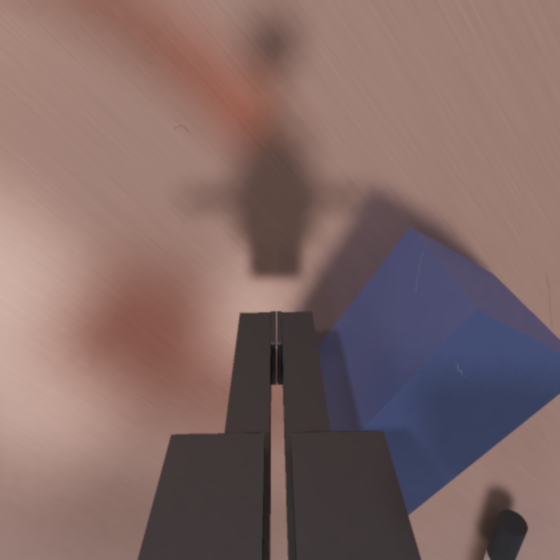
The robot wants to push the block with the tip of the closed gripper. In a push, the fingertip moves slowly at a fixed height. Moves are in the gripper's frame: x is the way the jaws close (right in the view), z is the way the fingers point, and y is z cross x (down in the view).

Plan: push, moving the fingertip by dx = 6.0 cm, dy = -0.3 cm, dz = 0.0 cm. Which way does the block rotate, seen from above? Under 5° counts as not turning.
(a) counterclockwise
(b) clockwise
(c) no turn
b

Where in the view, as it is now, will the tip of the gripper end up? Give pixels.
[441, 322]

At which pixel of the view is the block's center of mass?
[398, 381]

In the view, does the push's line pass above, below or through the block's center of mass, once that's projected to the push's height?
Above it

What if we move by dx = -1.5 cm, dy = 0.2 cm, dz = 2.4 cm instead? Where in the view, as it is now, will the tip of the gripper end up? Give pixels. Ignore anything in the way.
[239, 301]

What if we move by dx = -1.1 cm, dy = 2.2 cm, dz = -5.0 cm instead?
[239, 502]

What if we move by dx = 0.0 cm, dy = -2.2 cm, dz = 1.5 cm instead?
[275, 259]
